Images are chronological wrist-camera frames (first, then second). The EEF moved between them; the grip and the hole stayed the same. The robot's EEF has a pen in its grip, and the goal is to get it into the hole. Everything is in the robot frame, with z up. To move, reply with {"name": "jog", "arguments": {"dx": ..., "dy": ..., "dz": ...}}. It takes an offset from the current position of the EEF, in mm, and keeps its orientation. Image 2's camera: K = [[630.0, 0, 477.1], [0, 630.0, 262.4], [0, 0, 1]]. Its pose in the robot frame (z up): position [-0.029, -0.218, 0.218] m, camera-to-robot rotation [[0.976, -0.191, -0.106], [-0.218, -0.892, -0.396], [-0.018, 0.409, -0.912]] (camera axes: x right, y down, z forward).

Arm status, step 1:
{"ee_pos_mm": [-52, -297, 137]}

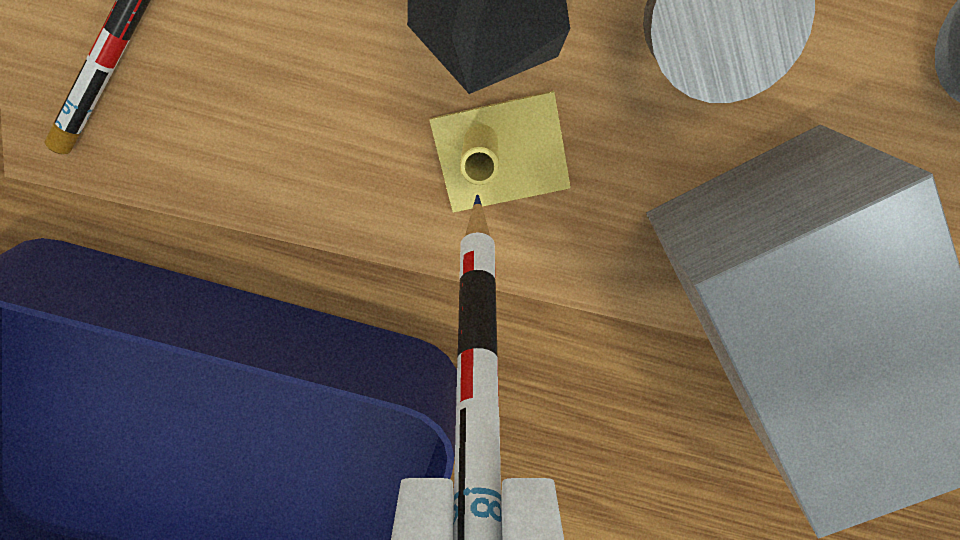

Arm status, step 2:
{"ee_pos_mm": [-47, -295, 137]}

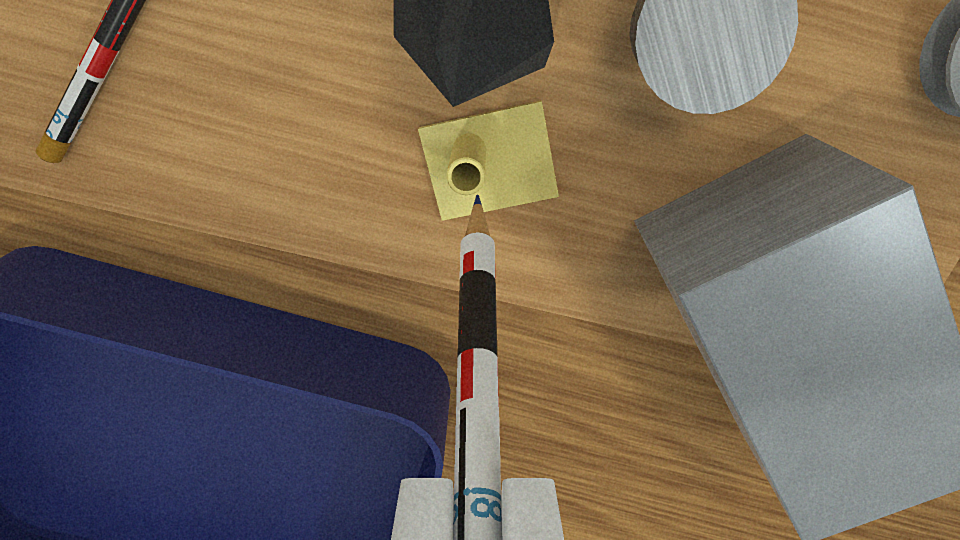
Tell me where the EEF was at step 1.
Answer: [-52, -297, 137]
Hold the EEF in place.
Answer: {"name": "jog", "arguments": {"dx": 0, "dy": 0, "dz": 0}}
